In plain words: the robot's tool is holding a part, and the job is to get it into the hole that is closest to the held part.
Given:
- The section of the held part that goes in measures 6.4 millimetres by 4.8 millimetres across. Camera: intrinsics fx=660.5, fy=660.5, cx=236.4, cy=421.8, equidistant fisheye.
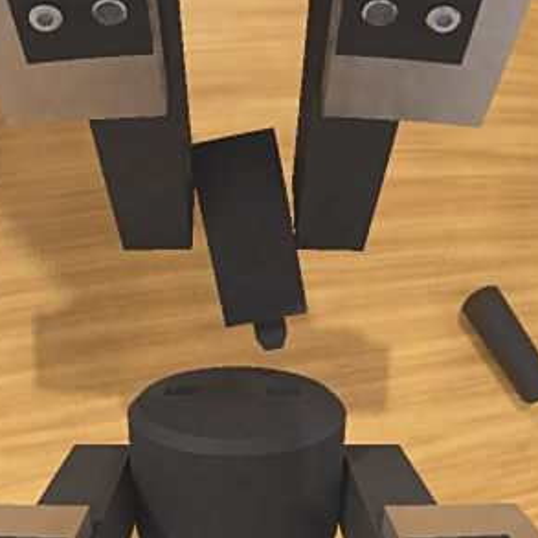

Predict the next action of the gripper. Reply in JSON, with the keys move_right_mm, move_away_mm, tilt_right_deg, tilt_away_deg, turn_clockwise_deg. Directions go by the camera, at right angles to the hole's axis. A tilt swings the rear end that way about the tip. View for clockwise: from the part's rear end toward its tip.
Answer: {"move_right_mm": 1.9, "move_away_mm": 4.1, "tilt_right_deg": 12, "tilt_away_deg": -9, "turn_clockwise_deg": -5}
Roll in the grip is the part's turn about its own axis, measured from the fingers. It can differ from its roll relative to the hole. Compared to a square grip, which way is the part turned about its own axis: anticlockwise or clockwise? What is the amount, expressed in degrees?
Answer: Unclear from this view: probably between 22° clockwise and 6° anticlockwise. I'd look again from closer, or from another side.
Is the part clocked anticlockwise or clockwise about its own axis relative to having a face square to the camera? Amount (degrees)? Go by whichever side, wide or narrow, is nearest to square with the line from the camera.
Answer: Can't tell exactly from this view: somewhere between 13° clockwise and 16° anticlockwise. A closer look or another angle would help.
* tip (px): (274, 348)
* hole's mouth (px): (282, 390)
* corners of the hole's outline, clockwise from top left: (265, 385), (297, 386), (299, 395), (266, 395)
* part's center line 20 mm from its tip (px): (256, 254)
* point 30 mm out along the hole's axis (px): (285, 254)
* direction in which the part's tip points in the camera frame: [0.19, 0.96, 0.22]
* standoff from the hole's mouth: 10.8 mm
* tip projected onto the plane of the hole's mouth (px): (273, 397)
